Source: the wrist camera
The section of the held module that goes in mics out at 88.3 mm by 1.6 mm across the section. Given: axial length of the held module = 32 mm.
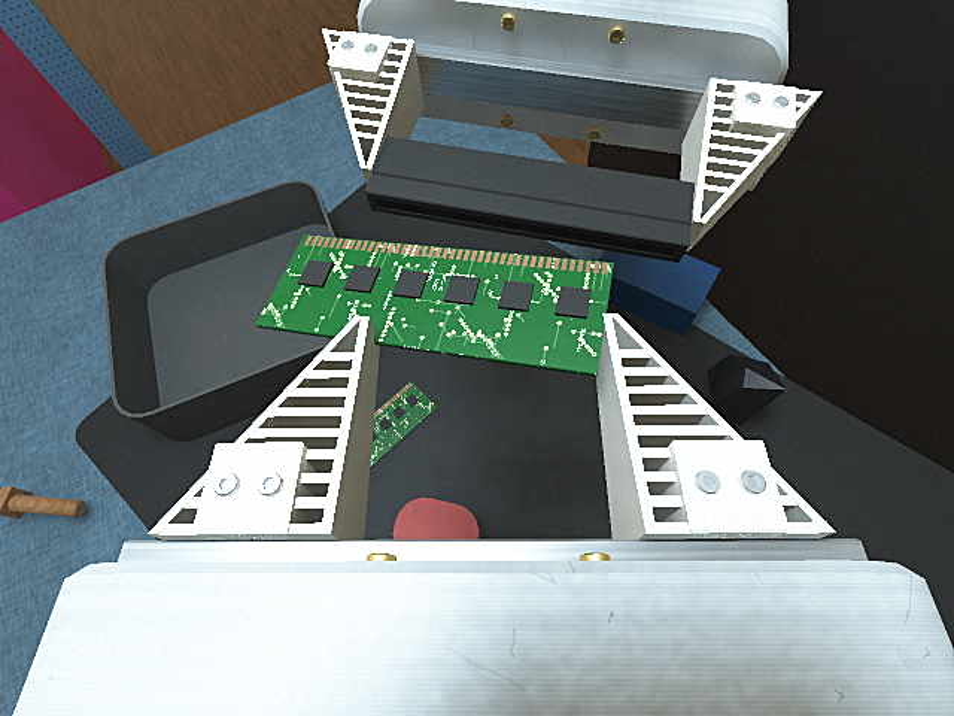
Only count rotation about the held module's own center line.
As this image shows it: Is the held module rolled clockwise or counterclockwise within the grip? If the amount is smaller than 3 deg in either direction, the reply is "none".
Counterclockwise
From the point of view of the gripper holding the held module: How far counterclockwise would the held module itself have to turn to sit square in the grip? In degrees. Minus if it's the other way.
-7
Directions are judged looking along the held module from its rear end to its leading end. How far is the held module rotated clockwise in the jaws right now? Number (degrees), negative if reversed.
-7
